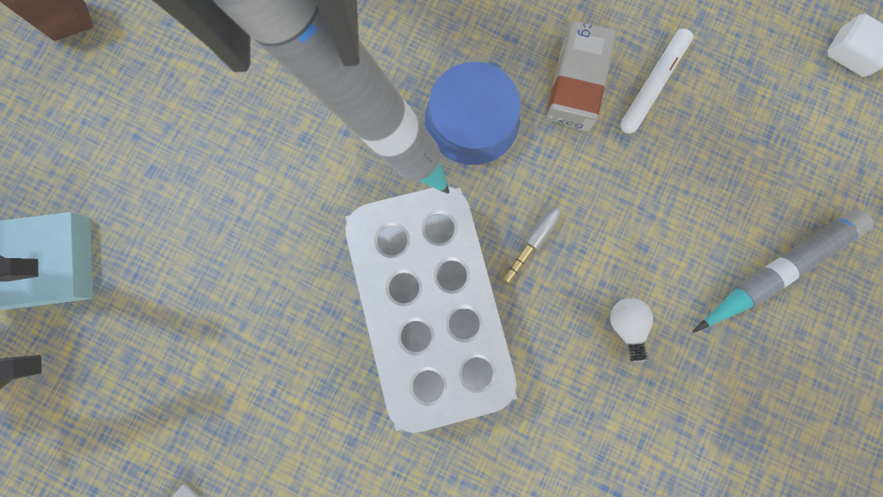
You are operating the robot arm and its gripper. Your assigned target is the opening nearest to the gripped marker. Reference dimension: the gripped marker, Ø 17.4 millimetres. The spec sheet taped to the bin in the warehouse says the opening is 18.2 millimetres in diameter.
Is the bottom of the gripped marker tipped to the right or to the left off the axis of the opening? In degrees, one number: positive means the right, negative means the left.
16
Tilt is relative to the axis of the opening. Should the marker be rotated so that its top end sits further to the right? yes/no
yes
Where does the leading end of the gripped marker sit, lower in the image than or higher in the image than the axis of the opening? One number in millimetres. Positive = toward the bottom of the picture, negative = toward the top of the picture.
0
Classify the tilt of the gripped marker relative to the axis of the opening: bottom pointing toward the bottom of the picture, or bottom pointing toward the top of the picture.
Down
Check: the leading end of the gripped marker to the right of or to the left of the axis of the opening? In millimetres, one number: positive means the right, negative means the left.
3
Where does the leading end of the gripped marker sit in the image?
(447, 191)
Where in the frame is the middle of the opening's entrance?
(439, 228)
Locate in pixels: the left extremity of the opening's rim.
(424, 228)
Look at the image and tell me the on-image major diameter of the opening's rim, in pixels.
30 px
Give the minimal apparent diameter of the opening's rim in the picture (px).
29 px
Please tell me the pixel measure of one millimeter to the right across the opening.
1.7
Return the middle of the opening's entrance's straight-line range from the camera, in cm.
31.5 cm
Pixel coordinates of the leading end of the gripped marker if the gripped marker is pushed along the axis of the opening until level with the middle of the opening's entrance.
(445, 228)
